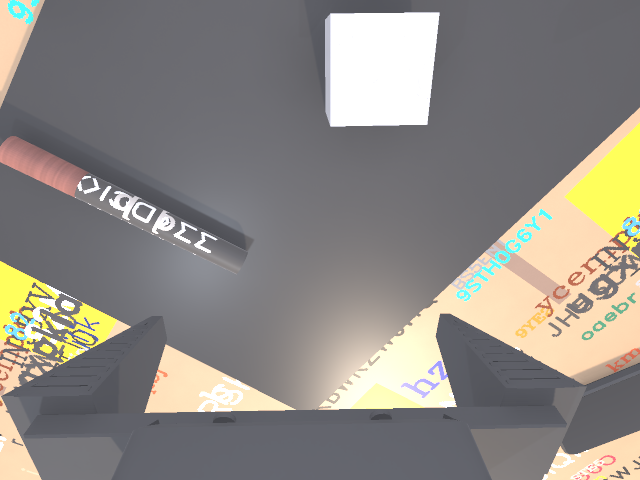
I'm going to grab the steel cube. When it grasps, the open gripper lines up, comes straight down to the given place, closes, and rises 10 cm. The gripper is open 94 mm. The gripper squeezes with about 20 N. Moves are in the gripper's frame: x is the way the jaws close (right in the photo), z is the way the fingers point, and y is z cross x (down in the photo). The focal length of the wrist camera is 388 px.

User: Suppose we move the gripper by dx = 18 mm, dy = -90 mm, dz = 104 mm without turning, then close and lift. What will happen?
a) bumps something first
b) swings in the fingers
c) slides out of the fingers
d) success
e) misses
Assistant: d

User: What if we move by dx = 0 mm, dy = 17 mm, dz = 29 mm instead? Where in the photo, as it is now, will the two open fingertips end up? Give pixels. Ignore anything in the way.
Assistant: (193, 313) and (411, 312)

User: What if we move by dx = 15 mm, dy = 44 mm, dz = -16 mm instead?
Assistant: (213, 455) and (473, 449)
